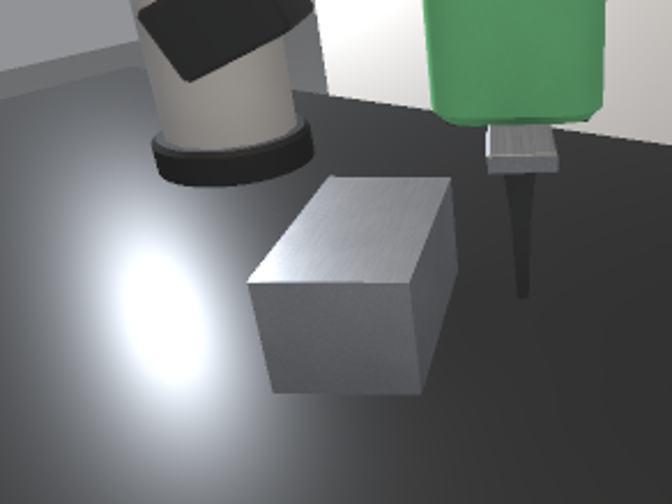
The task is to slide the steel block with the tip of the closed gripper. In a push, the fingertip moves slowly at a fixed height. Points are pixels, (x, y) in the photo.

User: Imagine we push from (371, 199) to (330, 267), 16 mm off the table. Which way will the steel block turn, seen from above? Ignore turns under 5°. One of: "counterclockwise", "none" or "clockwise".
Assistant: counterclockwise
